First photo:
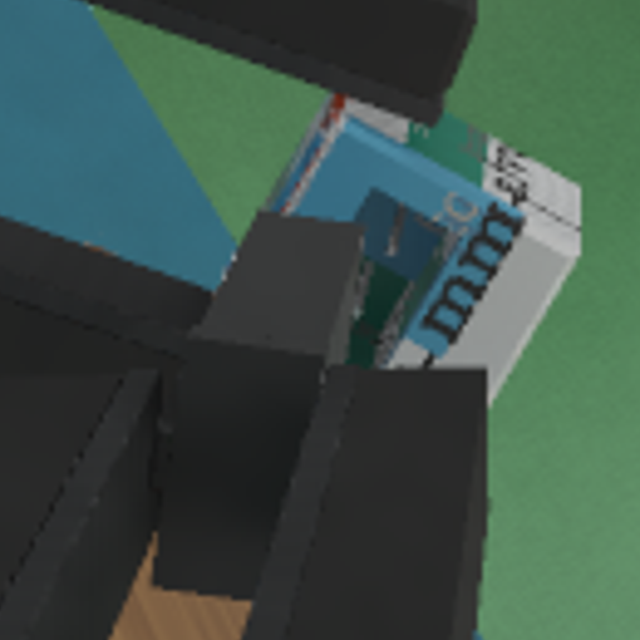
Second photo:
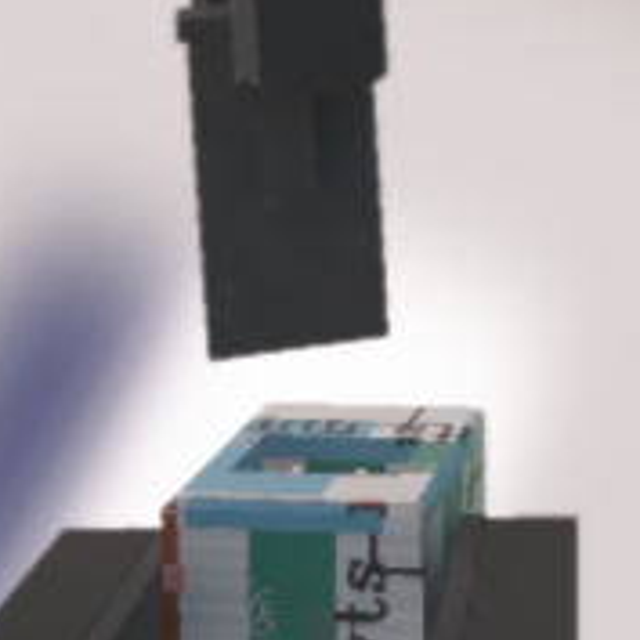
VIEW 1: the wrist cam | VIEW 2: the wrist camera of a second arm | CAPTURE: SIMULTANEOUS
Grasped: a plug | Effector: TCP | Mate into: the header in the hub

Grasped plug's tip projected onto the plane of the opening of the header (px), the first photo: (317, 250)
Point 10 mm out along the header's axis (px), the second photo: (326, 343)
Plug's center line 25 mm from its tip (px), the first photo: (246, 447)
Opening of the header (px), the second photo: (328, 454)
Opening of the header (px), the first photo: (372, 288)
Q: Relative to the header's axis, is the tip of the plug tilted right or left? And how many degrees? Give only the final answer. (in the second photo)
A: Right, 3°
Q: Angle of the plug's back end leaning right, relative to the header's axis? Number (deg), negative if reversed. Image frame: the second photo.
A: -3
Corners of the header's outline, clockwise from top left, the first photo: (372, 185), (463, 236), (371, 391), (280, 340)
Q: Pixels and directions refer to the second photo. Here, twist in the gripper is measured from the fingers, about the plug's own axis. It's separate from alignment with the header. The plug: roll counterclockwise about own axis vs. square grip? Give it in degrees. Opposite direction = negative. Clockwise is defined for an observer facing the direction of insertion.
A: -10
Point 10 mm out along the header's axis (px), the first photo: (359, 339)
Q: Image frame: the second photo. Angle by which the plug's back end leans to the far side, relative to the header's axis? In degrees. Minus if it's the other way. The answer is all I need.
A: -1
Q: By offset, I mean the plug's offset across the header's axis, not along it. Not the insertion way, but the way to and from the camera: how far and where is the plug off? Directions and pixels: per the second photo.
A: 5 mm too close to the camera
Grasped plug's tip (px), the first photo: (298, 310)
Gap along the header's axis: 12 mm
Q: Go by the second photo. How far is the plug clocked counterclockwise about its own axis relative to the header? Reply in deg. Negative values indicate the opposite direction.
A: 22
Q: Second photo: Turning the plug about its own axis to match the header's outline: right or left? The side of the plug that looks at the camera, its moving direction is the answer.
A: Left
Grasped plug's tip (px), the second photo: (298, 336)
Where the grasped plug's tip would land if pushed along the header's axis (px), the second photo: (300, 479)
